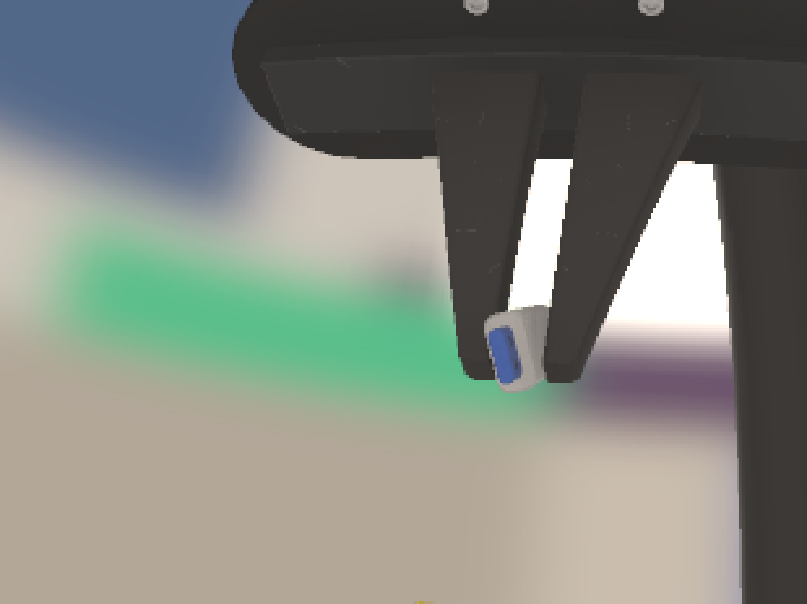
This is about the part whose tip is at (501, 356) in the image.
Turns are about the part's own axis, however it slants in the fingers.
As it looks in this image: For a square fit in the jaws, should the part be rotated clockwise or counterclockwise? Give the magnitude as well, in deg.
15.6° clockwise

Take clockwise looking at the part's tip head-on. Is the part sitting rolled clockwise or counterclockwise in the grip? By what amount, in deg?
15.6° counterclockwise

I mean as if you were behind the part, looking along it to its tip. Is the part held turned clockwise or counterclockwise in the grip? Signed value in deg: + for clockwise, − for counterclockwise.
15.6

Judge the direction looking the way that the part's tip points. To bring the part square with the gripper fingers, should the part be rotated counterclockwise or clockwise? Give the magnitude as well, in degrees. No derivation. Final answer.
15.6° counterclockwise
